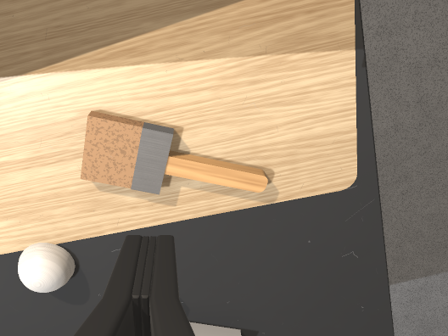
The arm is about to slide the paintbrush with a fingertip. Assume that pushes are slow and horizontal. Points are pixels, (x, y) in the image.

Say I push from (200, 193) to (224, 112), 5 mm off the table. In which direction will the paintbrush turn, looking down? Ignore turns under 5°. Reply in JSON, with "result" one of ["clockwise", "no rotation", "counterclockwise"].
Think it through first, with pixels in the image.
In the image, it goes mostly up.
The center of mass is at (157, 160).
The push's line passes right of the center of mass.
Pushing up, right of the center of mass, turns it counterclockwise.
Answer: {"result": "counterclockwise"}
